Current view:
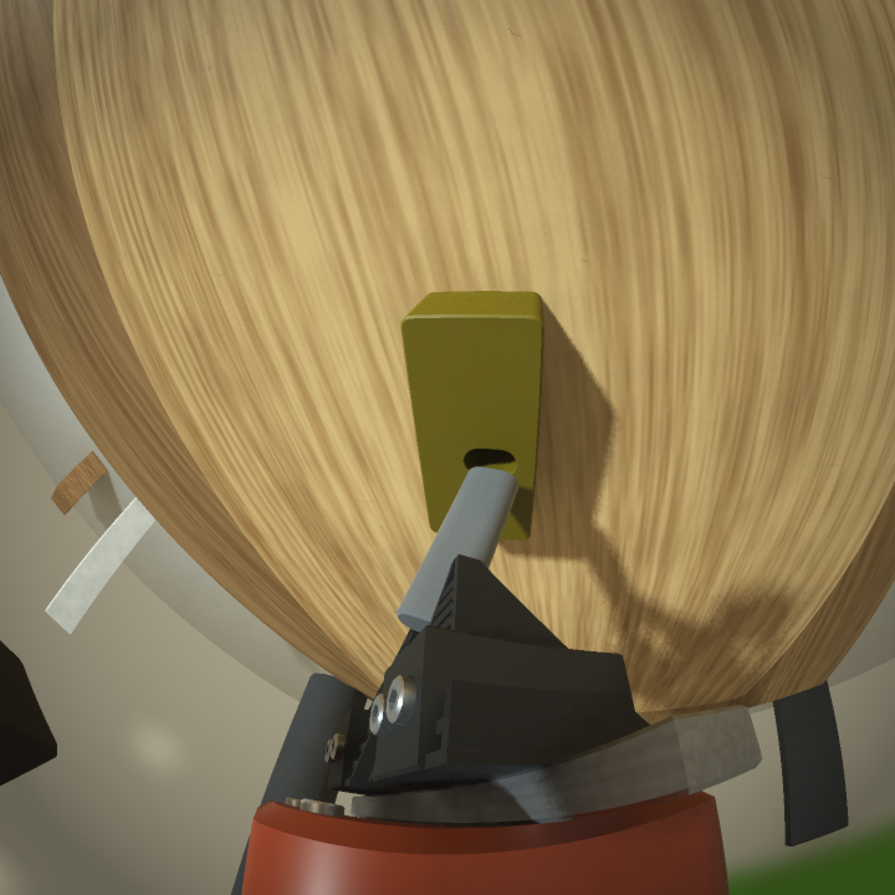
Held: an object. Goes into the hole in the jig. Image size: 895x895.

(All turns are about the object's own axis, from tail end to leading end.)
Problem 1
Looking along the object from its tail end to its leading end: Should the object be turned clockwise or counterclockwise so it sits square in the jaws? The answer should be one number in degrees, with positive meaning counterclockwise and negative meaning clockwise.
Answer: -26
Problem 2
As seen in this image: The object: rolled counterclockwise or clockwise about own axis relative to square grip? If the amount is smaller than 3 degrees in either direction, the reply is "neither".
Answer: Counterclockwise
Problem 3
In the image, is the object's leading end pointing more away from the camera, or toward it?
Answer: Away
